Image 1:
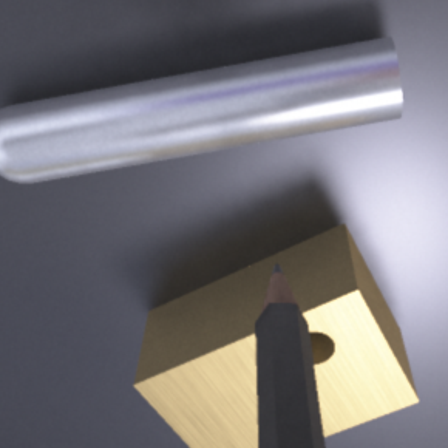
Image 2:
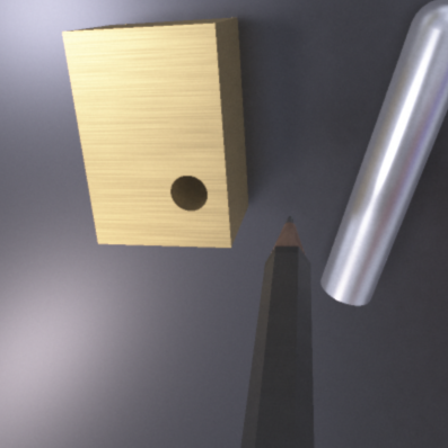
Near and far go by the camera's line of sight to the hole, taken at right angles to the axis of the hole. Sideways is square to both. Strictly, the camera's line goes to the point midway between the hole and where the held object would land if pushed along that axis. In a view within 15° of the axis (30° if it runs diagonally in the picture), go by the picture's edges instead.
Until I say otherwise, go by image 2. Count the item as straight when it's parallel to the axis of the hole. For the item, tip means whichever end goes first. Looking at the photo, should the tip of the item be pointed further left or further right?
It should be pointed further right.
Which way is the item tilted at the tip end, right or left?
Left
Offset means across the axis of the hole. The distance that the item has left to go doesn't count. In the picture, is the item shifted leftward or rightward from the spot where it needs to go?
It's shifted rightward.
